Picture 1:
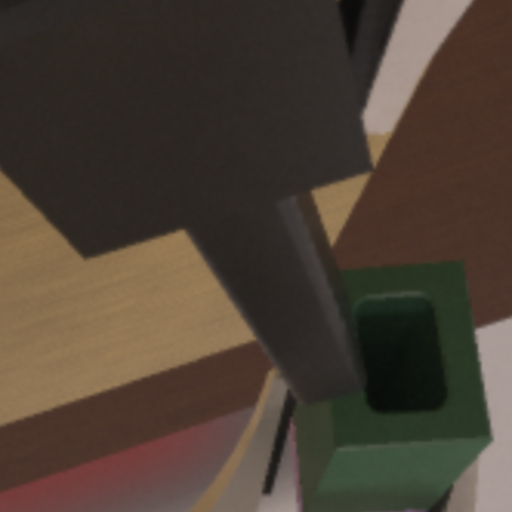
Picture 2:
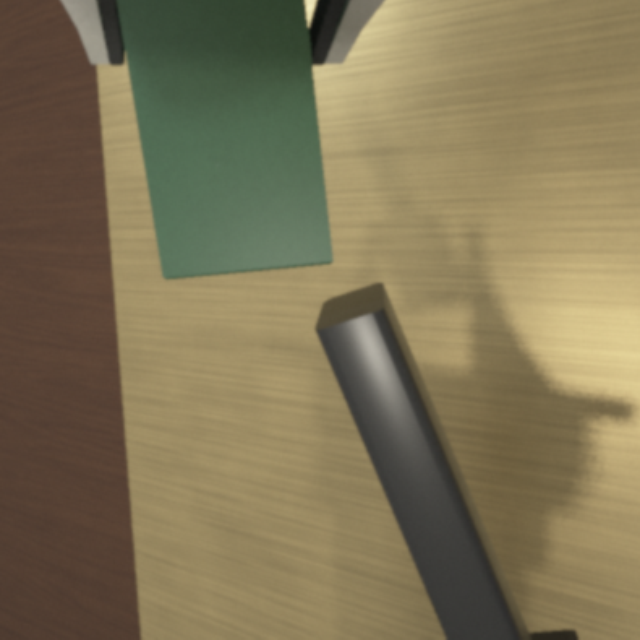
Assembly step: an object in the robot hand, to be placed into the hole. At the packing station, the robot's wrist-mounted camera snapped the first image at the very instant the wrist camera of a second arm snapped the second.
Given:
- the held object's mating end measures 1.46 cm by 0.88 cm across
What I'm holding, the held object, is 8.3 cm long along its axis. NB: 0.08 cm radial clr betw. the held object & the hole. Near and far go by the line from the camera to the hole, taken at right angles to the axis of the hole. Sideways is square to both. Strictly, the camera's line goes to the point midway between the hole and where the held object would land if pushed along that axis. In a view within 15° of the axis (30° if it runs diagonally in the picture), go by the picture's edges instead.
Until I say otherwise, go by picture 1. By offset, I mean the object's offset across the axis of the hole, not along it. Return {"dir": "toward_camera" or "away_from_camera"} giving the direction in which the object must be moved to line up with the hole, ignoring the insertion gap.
{"dir": "away_from_camera"}

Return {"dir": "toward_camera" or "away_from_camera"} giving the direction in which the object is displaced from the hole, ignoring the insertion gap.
{"dir": "toward_camera"}

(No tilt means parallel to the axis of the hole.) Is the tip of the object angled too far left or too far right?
Too far right

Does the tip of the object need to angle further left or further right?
Further left

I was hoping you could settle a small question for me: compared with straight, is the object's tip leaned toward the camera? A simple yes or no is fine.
No

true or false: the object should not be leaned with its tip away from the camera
true

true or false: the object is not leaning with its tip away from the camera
false

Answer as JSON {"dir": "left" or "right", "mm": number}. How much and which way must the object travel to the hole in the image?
{"dir": "right", "mm": 10}

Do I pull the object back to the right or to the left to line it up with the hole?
right

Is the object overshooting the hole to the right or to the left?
left

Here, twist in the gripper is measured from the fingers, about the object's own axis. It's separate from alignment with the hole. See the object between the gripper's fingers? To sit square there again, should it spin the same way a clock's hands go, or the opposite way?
It should spin the same way as a clock's hands, by 6°.

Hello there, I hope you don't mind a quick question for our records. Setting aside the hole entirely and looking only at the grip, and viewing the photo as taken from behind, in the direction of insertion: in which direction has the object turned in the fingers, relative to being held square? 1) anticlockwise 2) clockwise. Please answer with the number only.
1

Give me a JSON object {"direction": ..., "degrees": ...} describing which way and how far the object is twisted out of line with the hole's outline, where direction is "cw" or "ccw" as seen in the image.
{"direction": "ccw", "degrees": 5}
